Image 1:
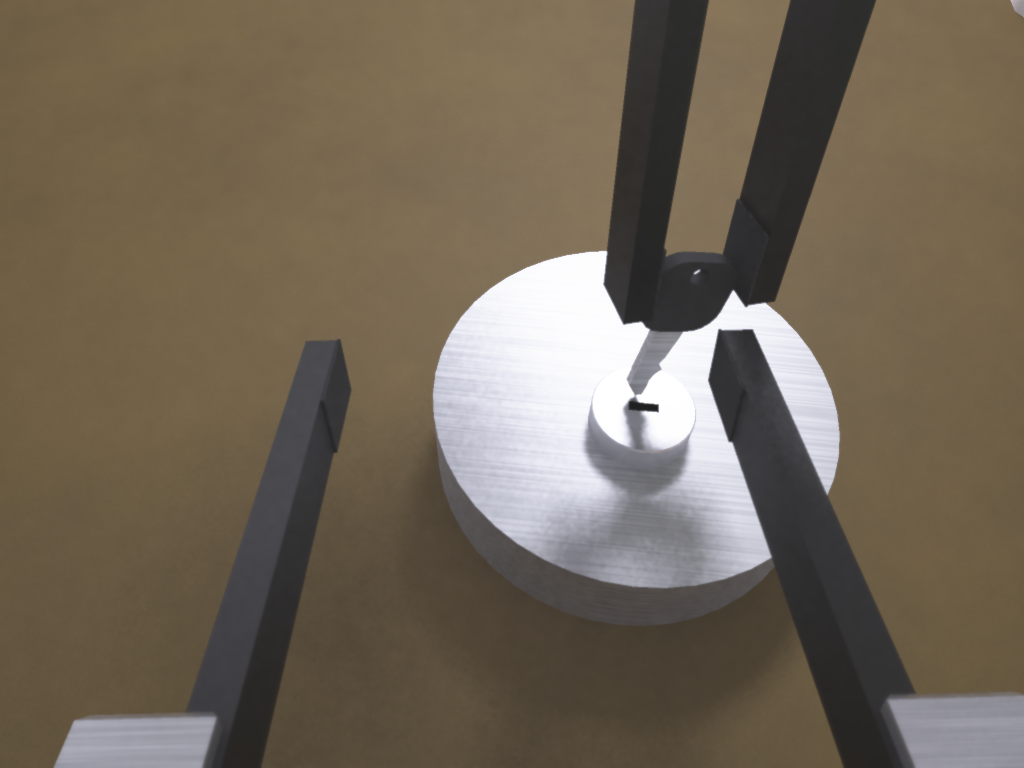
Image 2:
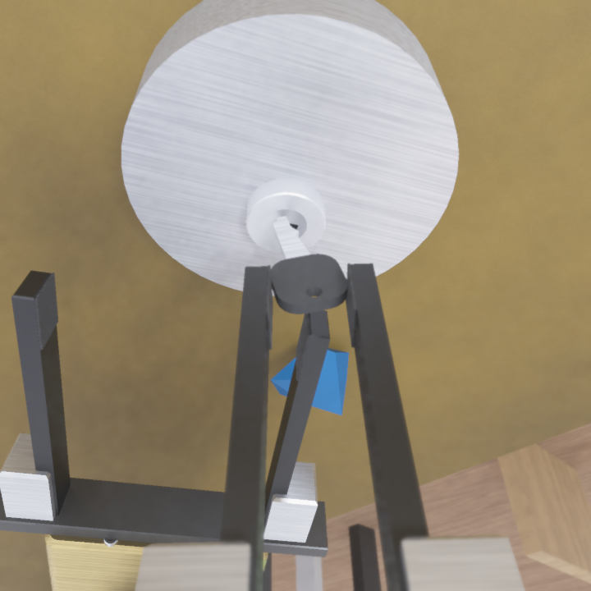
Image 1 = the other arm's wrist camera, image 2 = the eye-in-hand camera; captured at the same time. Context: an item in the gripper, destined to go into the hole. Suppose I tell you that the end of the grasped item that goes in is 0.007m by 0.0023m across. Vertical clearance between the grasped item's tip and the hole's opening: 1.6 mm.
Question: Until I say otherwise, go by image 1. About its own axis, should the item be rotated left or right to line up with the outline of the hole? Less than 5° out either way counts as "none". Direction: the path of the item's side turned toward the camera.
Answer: Left
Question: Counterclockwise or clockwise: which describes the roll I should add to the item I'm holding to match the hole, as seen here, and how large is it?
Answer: Clockwise, 18°.
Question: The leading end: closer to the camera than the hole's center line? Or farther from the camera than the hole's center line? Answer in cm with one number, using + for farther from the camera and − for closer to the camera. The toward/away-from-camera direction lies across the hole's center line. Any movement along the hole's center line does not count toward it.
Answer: 0.26
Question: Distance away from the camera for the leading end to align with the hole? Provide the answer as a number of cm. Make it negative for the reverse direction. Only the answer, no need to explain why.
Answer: -0.26
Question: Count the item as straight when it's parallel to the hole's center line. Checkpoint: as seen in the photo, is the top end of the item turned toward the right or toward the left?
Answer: right
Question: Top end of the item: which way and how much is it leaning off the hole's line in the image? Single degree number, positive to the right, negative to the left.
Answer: 8°
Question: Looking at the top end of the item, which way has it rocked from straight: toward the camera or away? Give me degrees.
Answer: Away from the camera, 12°
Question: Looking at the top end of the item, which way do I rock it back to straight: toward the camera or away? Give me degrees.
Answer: Toward the camera, 12°
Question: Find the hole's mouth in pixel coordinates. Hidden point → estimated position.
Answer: [643, 406]
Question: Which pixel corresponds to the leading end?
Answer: [636, 391]
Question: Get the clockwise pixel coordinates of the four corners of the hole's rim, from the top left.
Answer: [628, 400], [659, 403], [659, 413], [628, 410]
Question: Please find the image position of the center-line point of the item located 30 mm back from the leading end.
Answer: [686, 292]
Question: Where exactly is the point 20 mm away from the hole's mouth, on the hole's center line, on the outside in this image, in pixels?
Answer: [660, 353]
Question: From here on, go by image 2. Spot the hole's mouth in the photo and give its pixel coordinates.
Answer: [285, 225]
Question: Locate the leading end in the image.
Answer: [282, 220]
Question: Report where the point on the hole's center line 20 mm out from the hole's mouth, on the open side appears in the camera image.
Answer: [286, 272]
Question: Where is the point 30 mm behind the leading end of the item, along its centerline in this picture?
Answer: [308, 283]
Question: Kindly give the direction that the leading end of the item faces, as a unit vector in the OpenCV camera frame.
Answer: [-0.24, -0.65, 0.72]
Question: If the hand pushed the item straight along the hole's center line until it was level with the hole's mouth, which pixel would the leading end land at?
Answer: [282, 216]
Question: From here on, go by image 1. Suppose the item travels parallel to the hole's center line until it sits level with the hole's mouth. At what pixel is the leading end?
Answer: [635, 395]
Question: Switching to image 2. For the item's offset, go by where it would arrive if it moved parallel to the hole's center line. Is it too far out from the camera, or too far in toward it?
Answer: Too far in toward the camera, 3.6 mm.
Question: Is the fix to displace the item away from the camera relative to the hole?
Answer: Yes
